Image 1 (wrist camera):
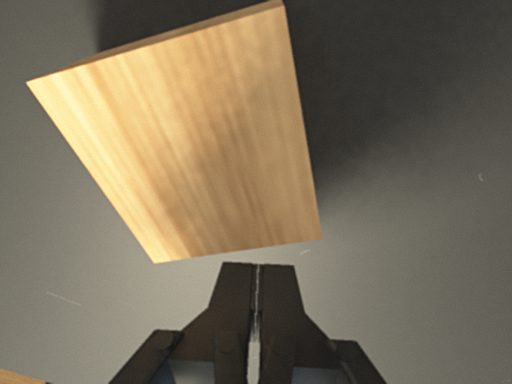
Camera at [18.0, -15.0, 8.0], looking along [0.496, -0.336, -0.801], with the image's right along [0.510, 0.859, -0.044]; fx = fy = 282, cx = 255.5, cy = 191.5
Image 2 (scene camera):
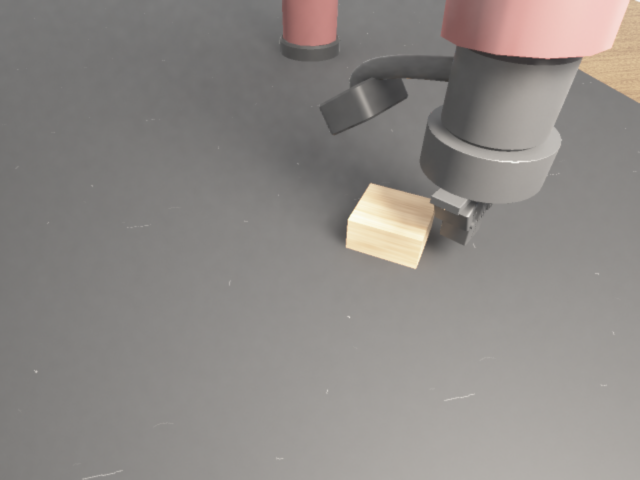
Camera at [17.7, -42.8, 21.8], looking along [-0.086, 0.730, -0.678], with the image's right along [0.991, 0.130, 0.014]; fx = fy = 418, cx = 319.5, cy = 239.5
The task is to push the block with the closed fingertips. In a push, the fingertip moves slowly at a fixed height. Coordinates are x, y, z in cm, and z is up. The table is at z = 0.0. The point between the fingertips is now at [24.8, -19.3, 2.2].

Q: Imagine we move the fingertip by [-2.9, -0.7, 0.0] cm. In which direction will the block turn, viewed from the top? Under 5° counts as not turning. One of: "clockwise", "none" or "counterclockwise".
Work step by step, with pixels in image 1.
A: The push goes from [257, 281] to [187, 234].
In image 1, it goes mostly left.
The center of mass is at [209, 146]. Projected to the push's height, it's at [203, 163].
The push's line passes below the center of mass.
Pushing left, below the center of mass, turns it clockwise.
Answer: clockwise
